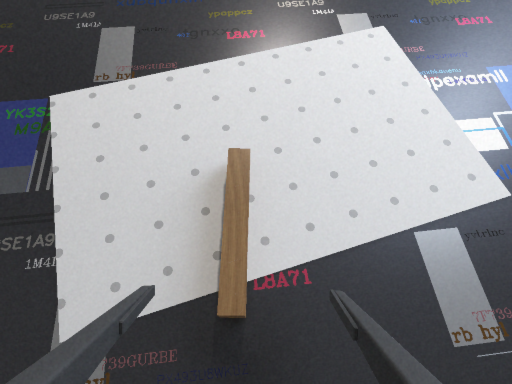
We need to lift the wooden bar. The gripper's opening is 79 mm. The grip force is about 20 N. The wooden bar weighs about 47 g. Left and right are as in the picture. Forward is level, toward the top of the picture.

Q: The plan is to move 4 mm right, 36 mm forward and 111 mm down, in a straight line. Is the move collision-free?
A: Yes
